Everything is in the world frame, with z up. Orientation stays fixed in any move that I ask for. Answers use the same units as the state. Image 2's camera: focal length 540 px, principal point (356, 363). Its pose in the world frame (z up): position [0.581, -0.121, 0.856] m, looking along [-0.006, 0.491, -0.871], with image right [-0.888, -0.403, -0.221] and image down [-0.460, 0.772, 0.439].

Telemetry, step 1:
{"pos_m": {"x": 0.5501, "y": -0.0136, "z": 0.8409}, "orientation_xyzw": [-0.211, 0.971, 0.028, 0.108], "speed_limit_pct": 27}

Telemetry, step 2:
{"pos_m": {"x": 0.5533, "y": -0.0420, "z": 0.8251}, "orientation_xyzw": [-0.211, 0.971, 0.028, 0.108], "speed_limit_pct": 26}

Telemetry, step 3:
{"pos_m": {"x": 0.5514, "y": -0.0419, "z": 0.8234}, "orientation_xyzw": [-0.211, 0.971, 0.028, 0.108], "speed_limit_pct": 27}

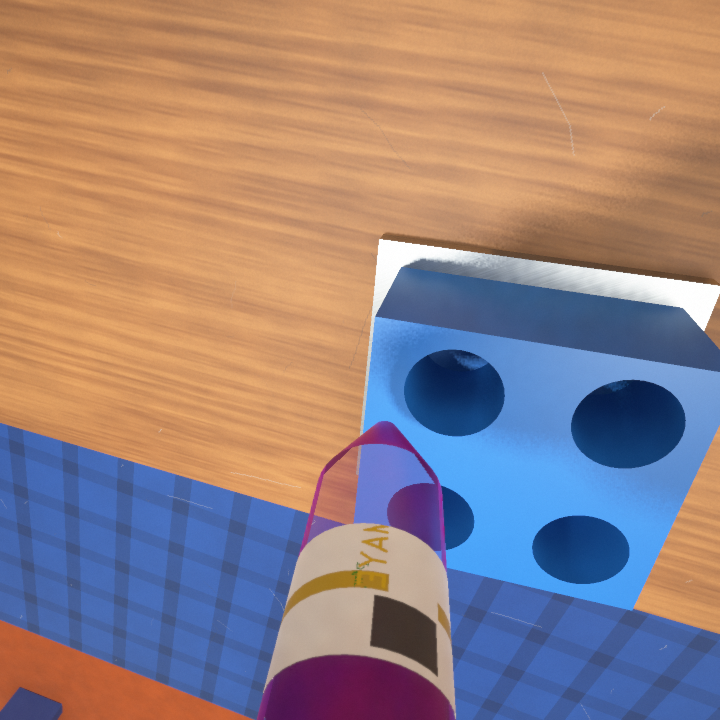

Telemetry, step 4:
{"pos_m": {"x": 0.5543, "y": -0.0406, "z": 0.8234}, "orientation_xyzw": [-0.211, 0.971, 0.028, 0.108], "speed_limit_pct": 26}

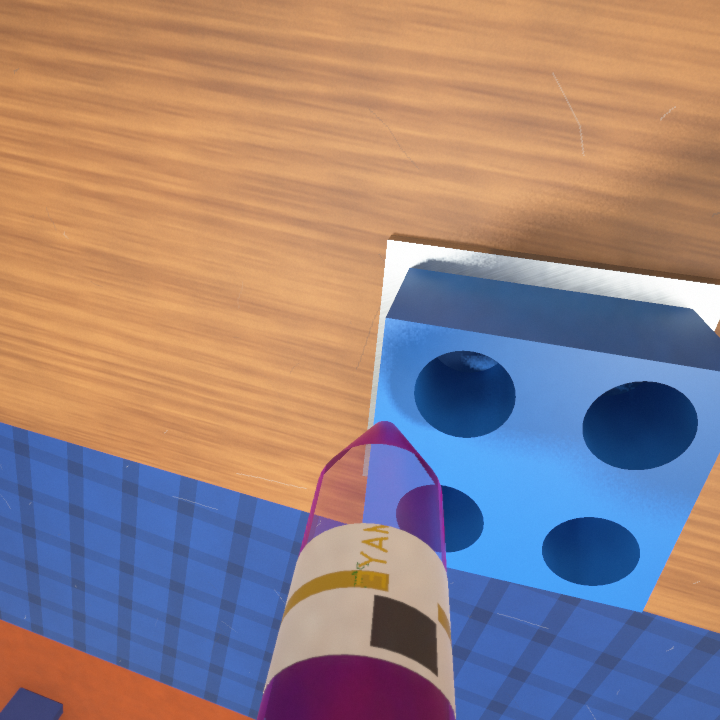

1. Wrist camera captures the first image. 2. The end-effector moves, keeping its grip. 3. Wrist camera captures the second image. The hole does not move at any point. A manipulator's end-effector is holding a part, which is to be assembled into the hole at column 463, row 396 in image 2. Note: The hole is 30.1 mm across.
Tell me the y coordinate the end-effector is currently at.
-0.0406

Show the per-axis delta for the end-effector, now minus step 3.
{"x": 0.0029, "y": 0.0013, "z": 0.0000}

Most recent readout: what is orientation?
[-0.211, 0.971, 0.028, 0.108]

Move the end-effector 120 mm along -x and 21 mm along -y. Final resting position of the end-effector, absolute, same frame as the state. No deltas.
{"x": 0.4343, "y": -0.0616, "z": 0.8234}

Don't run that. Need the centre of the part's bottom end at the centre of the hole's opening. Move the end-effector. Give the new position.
{"x": 0.5364, "y": -0.0495, "z": 0.8001}
